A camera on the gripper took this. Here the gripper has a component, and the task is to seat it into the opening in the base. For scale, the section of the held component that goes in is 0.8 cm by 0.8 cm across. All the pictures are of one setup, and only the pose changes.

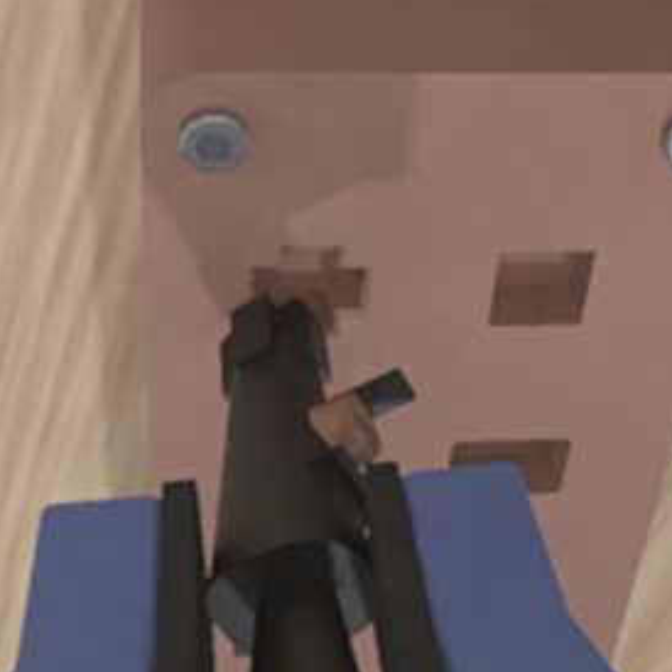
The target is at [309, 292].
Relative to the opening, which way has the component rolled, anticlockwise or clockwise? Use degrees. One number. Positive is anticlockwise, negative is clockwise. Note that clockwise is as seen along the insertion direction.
31.0
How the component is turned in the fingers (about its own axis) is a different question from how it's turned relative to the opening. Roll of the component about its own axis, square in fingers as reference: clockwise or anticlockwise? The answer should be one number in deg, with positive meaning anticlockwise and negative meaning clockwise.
25.7

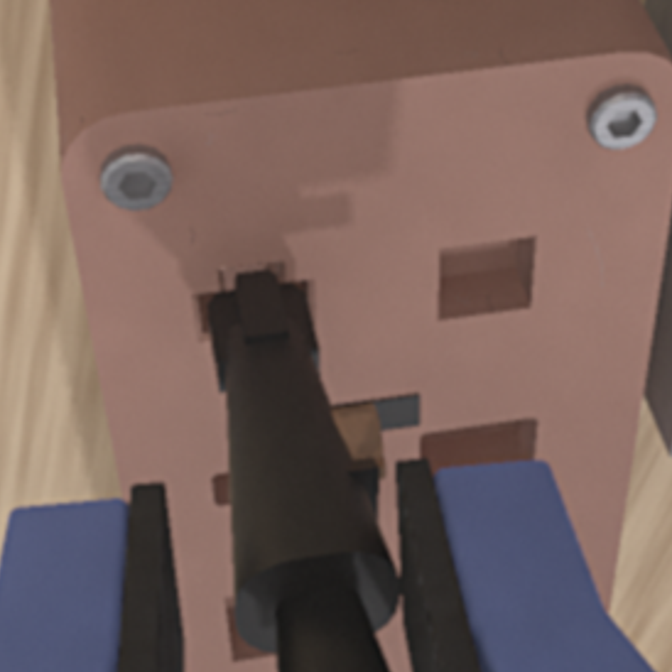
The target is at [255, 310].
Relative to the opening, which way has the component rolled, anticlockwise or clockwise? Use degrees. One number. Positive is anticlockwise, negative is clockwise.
-1.1
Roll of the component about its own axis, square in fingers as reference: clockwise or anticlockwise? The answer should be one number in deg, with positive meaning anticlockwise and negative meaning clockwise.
-1.2

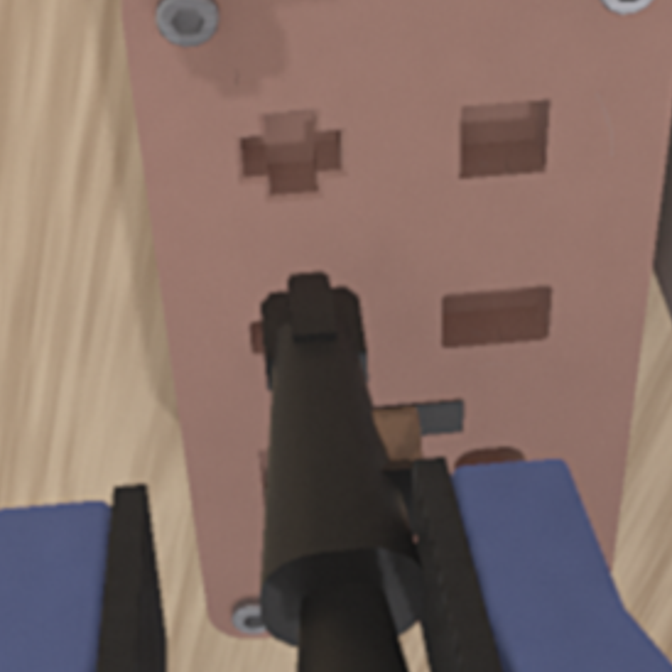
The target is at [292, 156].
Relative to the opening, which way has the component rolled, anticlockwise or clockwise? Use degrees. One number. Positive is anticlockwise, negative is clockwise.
0.0
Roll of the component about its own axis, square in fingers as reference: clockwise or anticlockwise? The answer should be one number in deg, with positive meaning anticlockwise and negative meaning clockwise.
0.0

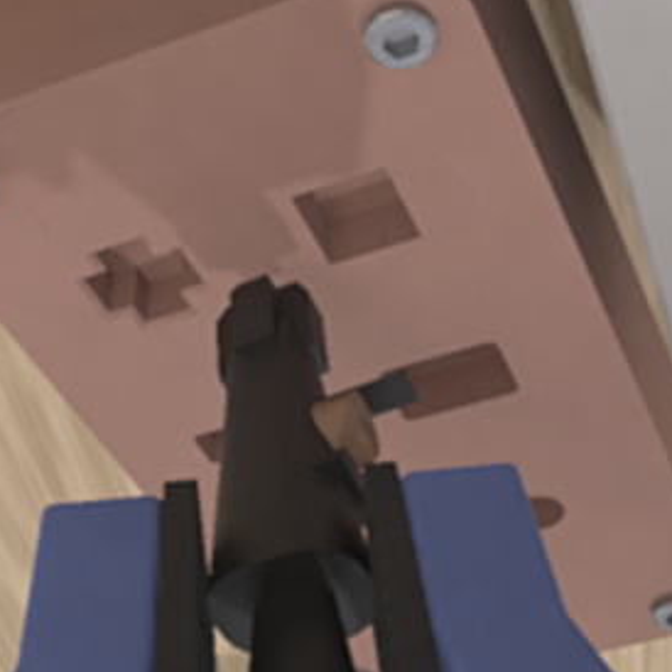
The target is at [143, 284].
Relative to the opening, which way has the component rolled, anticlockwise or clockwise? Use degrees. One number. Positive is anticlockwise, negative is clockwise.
-1.0
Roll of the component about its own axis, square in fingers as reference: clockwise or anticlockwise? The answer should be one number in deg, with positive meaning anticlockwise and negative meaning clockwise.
20.2
